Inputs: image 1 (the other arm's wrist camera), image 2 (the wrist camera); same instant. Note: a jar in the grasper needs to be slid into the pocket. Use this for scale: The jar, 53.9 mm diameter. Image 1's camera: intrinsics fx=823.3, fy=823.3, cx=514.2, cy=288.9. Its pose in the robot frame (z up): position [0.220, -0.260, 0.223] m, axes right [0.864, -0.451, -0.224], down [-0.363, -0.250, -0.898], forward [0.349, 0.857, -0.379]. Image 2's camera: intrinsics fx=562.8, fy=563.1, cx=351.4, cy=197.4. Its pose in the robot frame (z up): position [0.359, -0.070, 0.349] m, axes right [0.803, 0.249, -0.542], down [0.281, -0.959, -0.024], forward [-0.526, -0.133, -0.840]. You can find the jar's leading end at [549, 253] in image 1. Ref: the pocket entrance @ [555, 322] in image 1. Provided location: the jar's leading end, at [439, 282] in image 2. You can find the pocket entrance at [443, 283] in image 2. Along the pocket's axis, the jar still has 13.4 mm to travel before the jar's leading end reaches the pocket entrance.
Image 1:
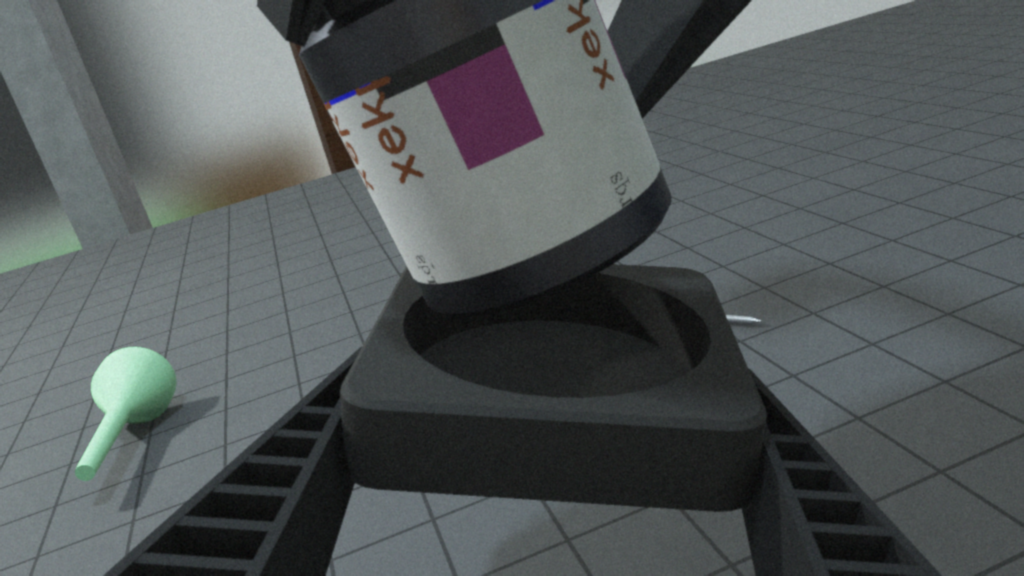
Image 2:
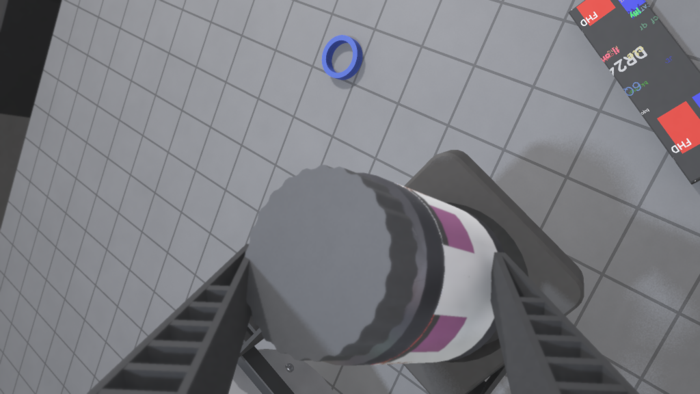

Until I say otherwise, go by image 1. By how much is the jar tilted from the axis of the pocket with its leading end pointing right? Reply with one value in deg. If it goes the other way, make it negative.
26
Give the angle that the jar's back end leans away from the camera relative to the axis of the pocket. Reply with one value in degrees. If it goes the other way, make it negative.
1
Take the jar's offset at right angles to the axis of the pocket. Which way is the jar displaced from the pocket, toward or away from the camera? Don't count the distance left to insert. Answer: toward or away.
away
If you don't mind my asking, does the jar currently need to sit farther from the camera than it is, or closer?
closer
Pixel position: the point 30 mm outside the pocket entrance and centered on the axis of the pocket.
[563, 179]
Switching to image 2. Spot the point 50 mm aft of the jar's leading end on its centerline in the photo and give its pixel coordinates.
[354, 267]
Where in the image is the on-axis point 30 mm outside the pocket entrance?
[423, 309]
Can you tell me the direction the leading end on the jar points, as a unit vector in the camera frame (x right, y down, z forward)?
[0.61, 0.20, 0.76]
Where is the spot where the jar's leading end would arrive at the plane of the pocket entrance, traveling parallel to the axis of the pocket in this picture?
[447, 272]
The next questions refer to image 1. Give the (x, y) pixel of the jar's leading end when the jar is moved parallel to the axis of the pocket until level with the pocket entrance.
[546, 313]
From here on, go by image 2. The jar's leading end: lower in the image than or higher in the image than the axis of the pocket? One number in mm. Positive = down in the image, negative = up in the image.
-4.4
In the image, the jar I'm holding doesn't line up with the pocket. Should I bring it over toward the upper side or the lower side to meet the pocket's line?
lower
